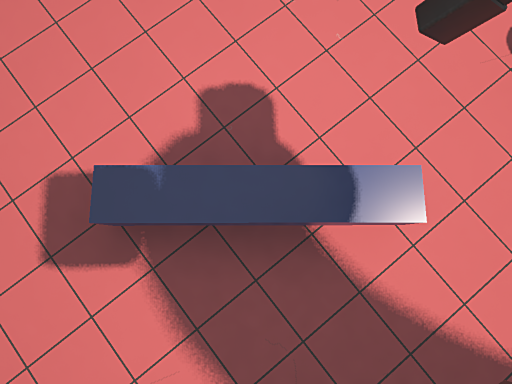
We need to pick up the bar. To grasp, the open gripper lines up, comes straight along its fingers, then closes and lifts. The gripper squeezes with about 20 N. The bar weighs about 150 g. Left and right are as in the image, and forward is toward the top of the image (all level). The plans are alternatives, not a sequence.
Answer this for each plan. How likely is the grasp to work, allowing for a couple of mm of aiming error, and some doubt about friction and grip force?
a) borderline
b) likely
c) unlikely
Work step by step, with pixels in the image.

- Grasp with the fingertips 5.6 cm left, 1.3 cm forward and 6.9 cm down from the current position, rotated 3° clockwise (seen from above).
Open fingertips: (270, 97) and (272, 296)
Their height above the table: 2.7 cm
Way in: clear.
The fingers overlap it by 0.5 cm from their tips.
Width at the pads: 3.1 cm
Once gripped, the pads press on it head-on.
Weight: about 150 g
Center of mass: (257, 197)
The pads can hold that.
Answer: b

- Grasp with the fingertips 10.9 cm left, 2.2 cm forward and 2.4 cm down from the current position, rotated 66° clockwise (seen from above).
Open fingertips: (15, 213) and (264, 93)
Their height above the table: 7.2 cm
Way in: clear.
Between the pads: nothing. They close 4.7 cm short of it.
Answer: c

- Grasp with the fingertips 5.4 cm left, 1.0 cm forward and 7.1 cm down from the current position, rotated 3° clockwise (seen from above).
Open fingertips: (272, 104) and (275, 301)
Their height above the table: 2.5 cm
Way in: clear.
The fingers overlap it by 0.7 cm from their tips.
Width at the pads: 3.1 cm
Once gripped, the pads press on it head-on.
Weight: about 150 g
Center of mass: (257, 197)
The pads can hold that.
Answer: b

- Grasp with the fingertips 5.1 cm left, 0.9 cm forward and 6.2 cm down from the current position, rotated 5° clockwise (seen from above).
Open fingertips: (280, 307) and (282, 97)
Their height above the table: 3.5 cm
Way in: clear.
Between the pads: nothing. They close 0.4 cm short of it.
Answer: c

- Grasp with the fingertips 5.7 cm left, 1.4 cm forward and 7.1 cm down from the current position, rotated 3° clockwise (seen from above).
Open fingertips: (266, 98) and (269, 294)
Their height above the table: 2.5 cm
Way in: clear.
The fingers overlap it by 0.7 cm from their tips.
Width at the pads: 3.1 cm
Once gripped, the pads press on it head-on.
Weight: about 150 g
Center of mass: (257, 197)
The pads can hold that.
Answer: b

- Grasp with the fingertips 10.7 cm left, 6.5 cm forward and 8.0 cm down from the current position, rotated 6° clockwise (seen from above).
Open fingertips: (177, 200) and (192, 30)
Their height above the table: 1.6 cm
Way in: a finger hits the bar at (200, 201).
Answer: c
